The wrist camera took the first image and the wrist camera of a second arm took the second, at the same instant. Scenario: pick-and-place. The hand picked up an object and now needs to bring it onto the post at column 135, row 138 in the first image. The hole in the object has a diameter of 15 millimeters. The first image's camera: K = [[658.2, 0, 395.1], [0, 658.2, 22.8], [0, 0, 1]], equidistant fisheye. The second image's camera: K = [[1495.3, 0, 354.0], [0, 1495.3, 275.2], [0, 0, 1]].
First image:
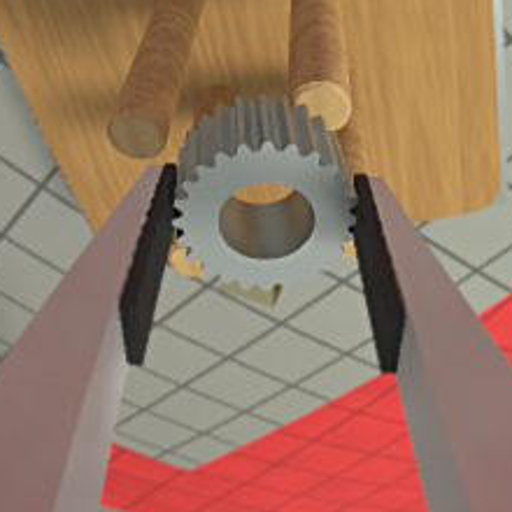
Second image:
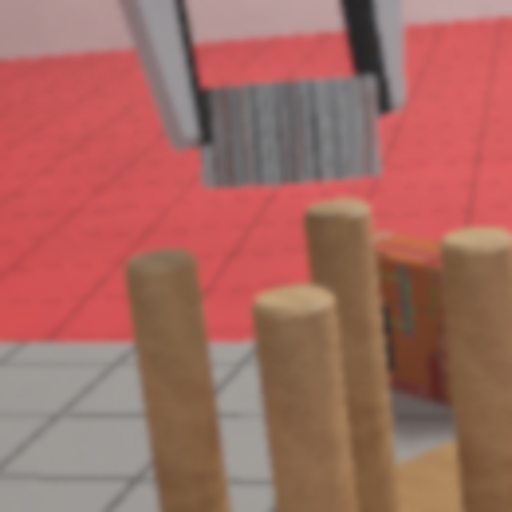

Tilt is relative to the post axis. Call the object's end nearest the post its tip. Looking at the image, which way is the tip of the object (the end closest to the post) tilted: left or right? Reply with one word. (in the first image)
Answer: left
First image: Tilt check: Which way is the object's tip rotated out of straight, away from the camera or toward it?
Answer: The tip is rotated 10° away from the camera.
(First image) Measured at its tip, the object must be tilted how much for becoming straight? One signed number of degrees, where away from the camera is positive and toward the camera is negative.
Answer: -10°
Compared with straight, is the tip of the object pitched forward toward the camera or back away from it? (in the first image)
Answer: The tip is pitched back away from the camera.
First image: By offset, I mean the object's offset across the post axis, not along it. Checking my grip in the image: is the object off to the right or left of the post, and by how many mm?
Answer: Right, 23.1 mm
